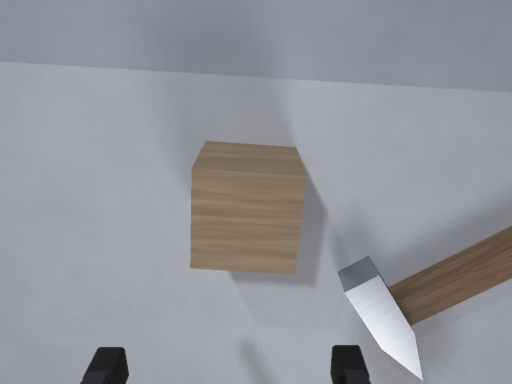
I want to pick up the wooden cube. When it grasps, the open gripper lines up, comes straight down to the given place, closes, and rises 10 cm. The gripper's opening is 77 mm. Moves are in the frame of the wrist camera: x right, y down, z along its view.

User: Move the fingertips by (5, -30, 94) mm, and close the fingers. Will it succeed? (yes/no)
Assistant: yes

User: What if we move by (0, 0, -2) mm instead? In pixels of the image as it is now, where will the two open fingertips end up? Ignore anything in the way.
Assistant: (125, 363) and (331, 361)

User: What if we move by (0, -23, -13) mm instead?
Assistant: (115, 310) and (337, 308)
